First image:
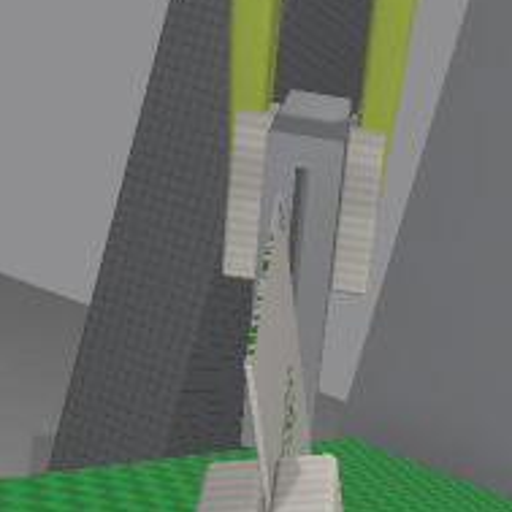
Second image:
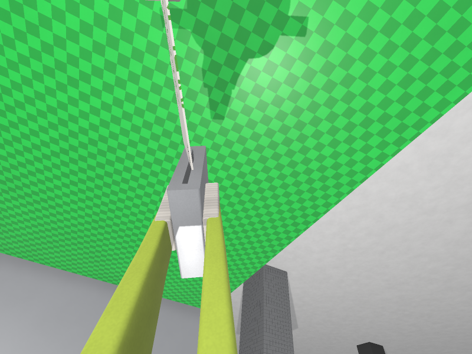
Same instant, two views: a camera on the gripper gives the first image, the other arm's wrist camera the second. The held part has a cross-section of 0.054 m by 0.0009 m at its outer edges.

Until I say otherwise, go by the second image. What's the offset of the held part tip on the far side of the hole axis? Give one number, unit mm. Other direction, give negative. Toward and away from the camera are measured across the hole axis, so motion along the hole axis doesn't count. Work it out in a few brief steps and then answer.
The second image: tip at (187, 153), hole at (190, 162)
The first image: tip at (294, 325), hole at (289, 303)
Let g be the gap along the axis, d the offset away from the second image's camera, and s the offset to the right in the second image
s ≈ -1.2 mm
In the second image it looks 5.5 mm out along the axis: 0.94 g + 0.35 d = 5.5
In the first image it looks 4.0 mm out along the axis: 0.33 g + 0.91 d + 0.25 s = 4.0
Solving: g = 4.7 mm, d = 3.0 mm
So: +3.0
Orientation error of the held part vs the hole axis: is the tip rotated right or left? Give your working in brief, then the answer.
Tip at (187, 153)
50 mm back along its center line: (172, 58)
If it were straight, that would be at (177, 58)
The difference has a component of 4.5 px left
At about 2.06 px/mm, that's 4.5 / 2.06 = 2.2 mm
Its back end leans asin(2.2 / 50) = 3° that way, so its tip points right
So: right
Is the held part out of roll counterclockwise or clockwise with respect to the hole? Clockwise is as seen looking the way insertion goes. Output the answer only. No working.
counterclockwise
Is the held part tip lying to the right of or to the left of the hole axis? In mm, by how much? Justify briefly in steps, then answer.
Tip at (187, 153), hole at (190, 162)
Gap along the axis ≈ 4.8 mm
Pushed straight in, it lands at (188, 161)
Its miss has a component of 2.1 px left
Scale that way ≈ 1.72 px/mm
Offset = 2.1 / 1.72 = 1.2 mm
So: left, 1.2 mm
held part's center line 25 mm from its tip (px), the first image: (290, 373)
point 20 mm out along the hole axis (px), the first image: (281, 338)
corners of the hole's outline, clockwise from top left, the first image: (295, 167), (309, 169), (283, 425), (271, 424)
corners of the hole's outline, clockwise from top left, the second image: (192, 148), (196, 148), (187, 183), (181, 183)
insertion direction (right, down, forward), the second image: [0.02, 0.91, 0.42]
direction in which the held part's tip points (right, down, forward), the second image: [0.06, 0.91, 0.42]
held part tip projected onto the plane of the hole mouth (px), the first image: (296, 317)
